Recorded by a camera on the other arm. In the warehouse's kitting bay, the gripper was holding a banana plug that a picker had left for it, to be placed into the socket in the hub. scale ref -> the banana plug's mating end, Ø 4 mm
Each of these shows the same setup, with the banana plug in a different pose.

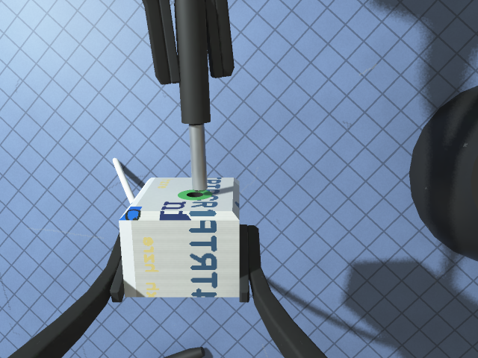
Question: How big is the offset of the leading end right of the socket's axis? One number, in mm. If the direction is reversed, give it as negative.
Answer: +1.3
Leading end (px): (200, 190)
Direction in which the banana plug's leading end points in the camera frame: [0.03, 0.97, 0.26]

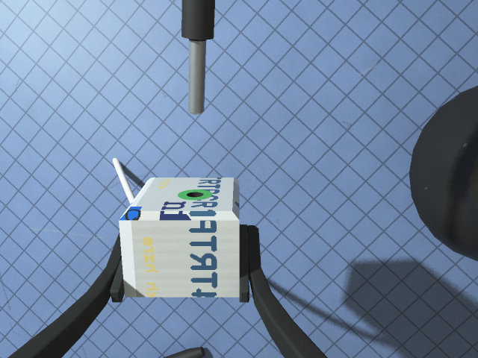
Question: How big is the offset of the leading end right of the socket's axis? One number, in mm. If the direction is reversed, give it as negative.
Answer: +0.8
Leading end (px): (195, 112)
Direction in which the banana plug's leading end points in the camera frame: [-0.07, 0.89, 0.44]

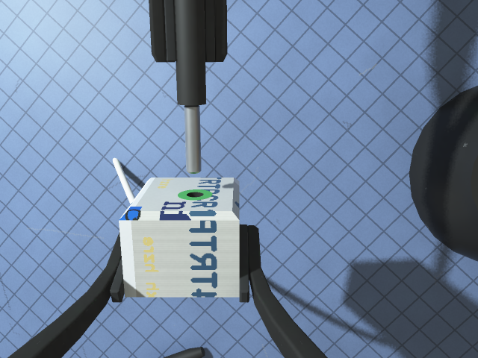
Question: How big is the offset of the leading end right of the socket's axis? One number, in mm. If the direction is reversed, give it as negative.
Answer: -0.2
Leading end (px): (193, 172)
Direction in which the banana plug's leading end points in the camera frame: [0.00, 0.96, 0.27]

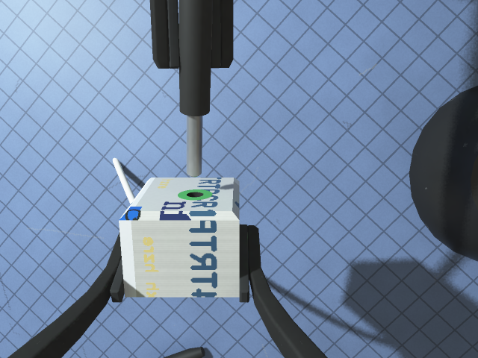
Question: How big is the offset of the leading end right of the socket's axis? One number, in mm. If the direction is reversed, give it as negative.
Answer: -0.1
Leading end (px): (194, 174)
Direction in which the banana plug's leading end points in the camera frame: [-0.06, 0.86, 0.51]

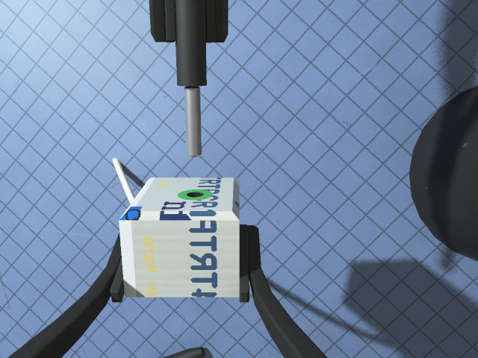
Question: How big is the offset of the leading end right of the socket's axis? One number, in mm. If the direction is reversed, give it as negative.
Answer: 0.0
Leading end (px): (194, 156)
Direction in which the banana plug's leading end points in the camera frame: [0.00, 0.96, 0.27]

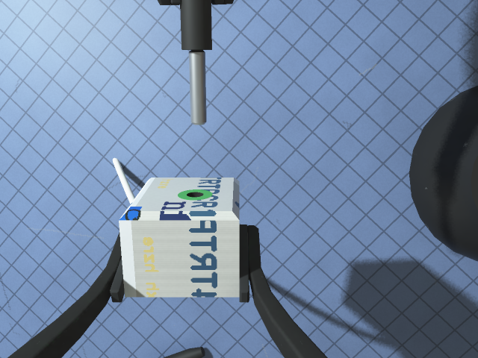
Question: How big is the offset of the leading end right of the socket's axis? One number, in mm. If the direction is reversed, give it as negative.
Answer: +1.4
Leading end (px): (198, 124)
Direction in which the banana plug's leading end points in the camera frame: [0.00, 0.96, 0.27]

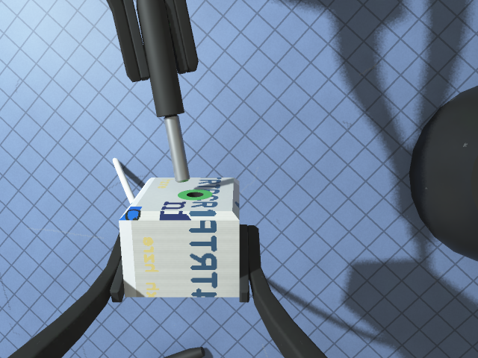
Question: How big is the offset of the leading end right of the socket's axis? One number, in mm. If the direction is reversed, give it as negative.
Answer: -3.1
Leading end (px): (183, 181)
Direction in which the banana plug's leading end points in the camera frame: [0.16, 0.98, 0.12]
